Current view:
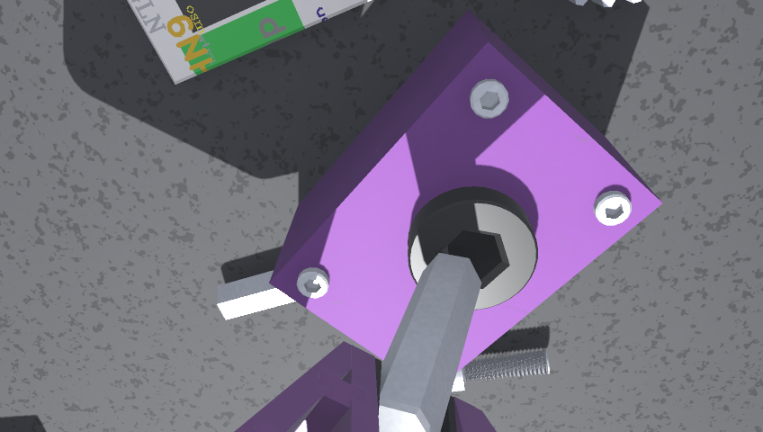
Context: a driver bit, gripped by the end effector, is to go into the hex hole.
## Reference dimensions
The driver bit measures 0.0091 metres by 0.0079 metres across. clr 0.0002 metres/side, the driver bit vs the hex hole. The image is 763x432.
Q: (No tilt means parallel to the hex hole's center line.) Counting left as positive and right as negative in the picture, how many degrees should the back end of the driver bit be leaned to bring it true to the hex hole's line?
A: -15°
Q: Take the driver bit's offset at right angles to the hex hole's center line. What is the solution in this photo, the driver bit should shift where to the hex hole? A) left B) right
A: B
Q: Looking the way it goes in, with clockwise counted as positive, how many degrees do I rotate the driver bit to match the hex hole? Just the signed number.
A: +8
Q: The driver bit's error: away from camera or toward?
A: Away from the camera.
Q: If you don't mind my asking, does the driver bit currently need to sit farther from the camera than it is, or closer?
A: closer
